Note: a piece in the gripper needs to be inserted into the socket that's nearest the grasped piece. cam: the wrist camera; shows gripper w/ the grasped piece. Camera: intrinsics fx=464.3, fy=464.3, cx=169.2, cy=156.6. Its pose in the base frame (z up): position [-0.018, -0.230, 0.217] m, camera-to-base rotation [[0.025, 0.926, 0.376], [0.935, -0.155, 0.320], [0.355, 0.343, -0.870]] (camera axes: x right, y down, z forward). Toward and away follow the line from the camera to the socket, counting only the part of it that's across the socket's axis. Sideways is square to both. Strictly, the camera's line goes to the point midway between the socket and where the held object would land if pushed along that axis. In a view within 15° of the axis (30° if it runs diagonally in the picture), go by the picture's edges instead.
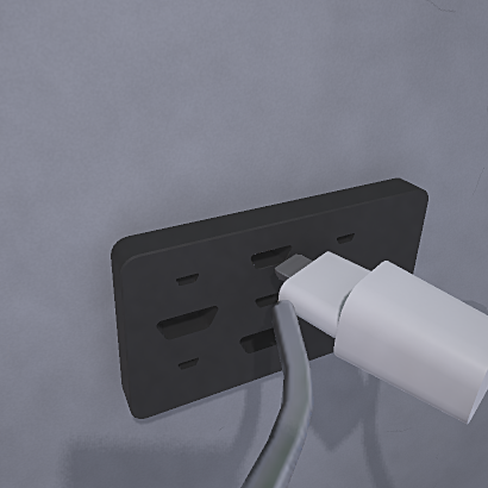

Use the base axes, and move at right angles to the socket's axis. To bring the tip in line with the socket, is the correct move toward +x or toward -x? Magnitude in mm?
-x, 2.1 mm
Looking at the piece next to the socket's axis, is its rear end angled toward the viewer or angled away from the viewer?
away
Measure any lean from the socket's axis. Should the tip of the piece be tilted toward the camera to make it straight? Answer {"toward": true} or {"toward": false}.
{"toward": false}
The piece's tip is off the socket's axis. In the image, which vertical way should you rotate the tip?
Up
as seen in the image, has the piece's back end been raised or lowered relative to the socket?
it's been raised.
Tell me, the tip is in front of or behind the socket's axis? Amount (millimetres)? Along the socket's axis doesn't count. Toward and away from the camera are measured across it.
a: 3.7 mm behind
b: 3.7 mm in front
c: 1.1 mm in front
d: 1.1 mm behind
a
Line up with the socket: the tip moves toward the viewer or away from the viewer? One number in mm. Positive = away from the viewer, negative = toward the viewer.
-3.7
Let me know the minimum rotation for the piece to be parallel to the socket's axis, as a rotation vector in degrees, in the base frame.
[22, -2, 0]
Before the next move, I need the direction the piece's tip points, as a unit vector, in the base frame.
[-0.03, -0.37, -0.93]
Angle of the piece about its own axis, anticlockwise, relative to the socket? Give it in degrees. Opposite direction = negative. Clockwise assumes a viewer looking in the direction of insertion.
-2
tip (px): (284, 265)
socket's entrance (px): (271, 258)
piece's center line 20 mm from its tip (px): (351, 301)
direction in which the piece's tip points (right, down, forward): [-0.67, -0.29, 0.68]
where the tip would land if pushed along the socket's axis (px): (280, 261)
